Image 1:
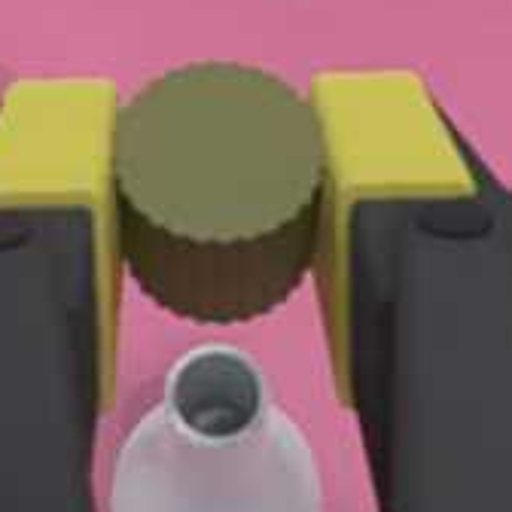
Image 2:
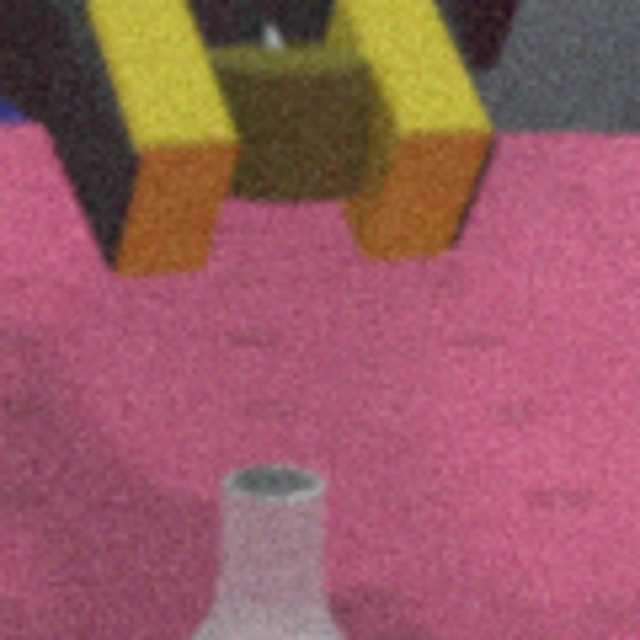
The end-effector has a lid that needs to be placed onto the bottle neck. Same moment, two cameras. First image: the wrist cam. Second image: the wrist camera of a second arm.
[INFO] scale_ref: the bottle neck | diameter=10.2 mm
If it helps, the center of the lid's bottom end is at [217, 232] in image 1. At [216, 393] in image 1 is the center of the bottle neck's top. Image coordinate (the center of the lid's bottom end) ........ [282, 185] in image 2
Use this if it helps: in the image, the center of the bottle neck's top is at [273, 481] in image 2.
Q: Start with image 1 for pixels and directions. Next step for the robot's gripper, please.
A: It's lined up and straight, so push it straight on.
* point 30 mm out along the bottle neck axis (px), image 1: [217, 230]
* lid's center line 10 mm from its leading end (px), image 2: [284, 80]
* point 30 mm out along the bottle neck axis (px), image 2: [282, 184]
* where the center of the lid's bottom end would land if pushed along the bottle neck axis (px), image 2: [273, 481]
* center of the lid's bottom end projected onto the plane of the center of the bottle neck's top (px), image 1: [216, 394]
